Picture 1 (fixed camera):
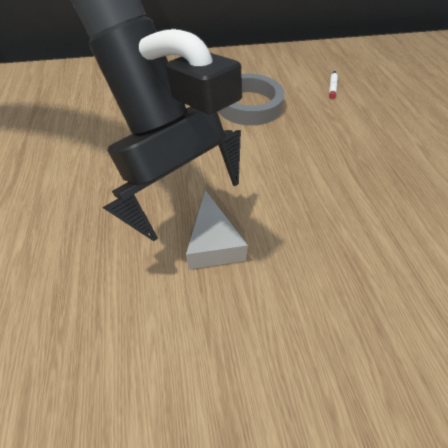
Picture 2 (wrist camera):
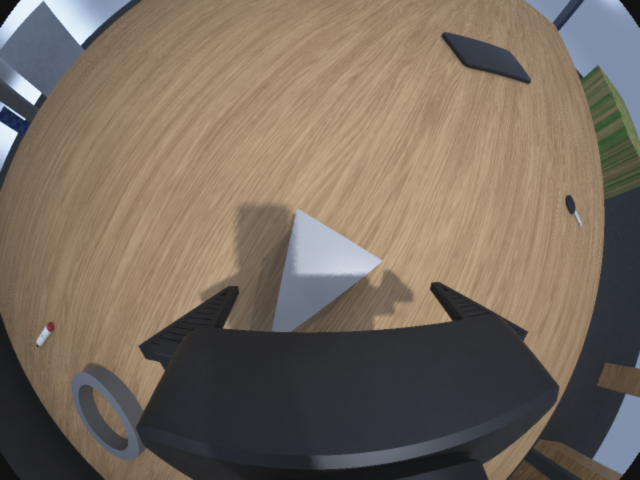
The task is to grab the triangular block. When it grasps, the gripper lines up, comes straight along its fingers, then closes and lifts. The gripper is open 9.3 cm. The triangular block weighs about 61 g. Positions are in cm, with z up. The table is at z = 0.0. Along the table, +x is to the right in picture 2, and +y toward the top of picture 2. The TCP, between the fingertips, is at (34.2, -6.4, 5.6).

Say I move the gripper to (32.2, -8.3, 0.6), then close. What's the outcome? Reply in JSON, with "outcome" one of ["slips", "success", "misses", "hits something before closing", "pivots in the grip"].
{"outcome": "success"}

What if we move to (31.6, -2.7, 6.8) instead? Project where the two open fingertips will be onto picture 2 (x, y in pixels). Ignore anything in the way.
(184, 207) and (384, 203)

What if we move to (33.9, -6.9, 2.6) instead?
(249, 295) and (403, 292)

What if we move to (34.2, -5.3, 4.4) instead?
(246, 266) and (420, 264)

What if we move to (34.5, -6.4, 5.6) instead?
(244, 289) and (434, 285)

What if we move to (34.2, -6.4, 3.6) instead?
(250, 288) and (414, 285)
